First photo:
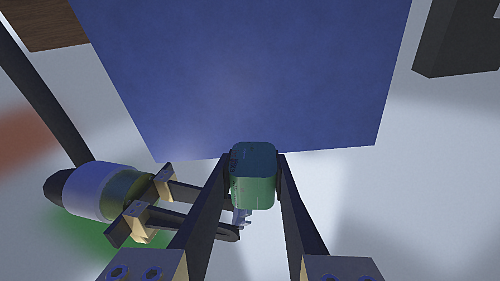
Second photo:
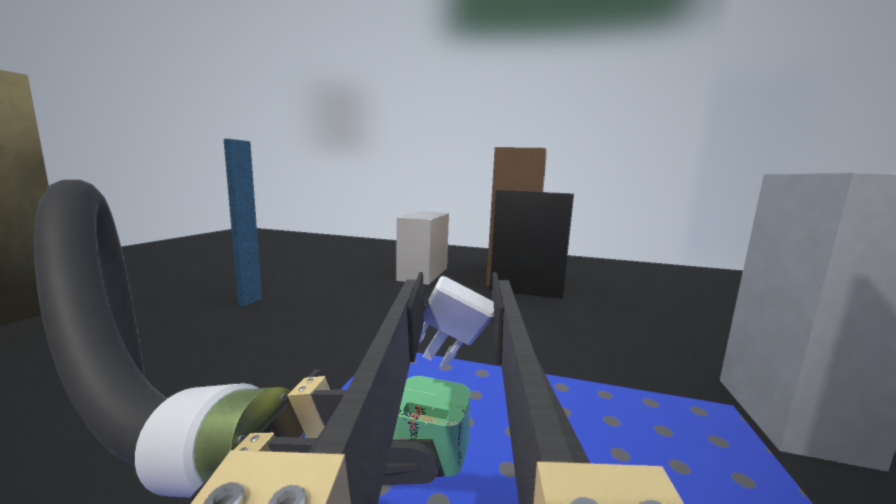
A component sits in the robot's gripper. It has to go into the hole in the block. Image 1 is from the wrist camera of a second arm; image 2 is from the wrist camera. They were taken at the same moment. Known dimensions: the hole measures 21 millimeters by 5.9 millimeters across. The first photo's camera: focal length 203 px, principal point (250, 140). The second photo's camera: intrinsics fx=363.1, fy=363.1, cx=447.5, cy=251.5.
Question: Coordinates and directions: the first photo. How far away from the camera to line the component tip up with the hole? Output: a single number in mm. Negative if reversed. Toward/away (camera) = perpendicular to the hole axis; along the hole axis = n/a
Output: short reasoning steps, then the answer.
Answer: The first photo: tip at (249, 211), hole at (242, 189)
The second photo: tip at (428, 355), hole at (426, 410)
Let g be the gap along the axis, d the offset away from the first photo's camera, and s the offset to the right in the first photo
s ≈ 5.0 mm
In the first photo it looks 18.0 mm out along the axis: 0.66 g - 0.75 d + 0.02 s = 18.0
In the second photo it looks 1.5 mm across the axis (right is positive): 0.91 d + 0.42 s = 1.5
Solving: g = 26.4 mm, d = -0.7 mm
Answer: +0.7
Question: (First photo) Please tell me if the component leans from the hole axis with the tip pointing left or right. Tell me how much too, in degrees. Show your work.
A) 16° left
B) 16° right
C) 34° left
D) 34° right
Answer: Tip at (249, 211)
30 mm back along its center line: (240, 215)
If it were straight, that would be at (250, 232)
The difference has a component of 9.4 px left
At about 1.11 px/mm, that's 9.4 / 1.11 = 8.5 mm
Its rear end leans asin(8.5 / 30) = 16° that way, so its tip points right
Answer: B
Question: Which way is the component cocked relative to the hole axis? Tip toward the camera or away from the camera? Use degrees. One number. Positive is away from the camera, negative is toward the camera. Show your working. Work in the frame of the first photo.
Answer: Tip at (249, 211)
30 mm back along its center line: (240, 215)
If it were straight, that would be at (250, 232)
The difference has a component of 14.1 px away from the camera
At about 1.01 px/mm, that's 14.1 / 1.01 = 14.0 mm
Its rear end leans asin(14.0 / 30) = 28° that way, so its tip points toward the camera
Answer: -28
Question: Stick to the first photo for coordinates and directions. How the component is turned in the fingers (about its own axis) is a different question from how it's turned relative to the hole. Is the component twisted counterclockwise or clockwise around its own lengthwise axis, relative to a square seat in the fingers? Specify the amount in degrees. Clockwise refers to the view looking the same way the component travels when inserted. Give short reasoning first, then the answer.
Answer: Across its tip, its midline runs from (248, 223) to (251, 200)
Square in the fingers, that would run from (245, 222) to (254, 201)
So it's rolled about 17° clockwise
Answer: 17° clockwise
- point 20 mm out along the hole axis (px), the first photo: (243, 206)
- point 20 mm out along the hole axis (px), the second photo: (425, 374)
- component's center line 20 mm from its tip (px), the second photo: (442, 332)
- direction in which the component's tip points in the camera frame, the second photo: [-0.34, 0.65, 0.68]
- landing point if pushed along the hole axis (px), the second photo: (429, 402)
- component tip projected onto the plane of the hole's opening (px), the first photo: (249, 189)
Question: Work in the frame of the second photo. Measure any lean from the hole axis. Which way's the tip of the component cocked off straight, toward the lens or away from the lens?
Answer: Away
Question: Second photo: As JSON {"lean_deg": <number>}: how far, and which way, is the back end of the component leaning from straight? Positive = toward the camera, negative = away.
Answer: {"lean_deg": 28}
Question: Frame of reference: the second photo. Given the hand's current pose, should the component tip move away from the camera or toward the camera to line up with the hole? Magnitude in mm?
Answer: 4.8 mm toward
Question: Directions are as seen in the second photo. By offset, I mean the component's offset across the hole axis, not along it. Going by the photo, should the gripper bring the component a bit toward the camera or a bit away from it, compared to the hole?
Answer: A bit toward the camera, 4.8 mm.
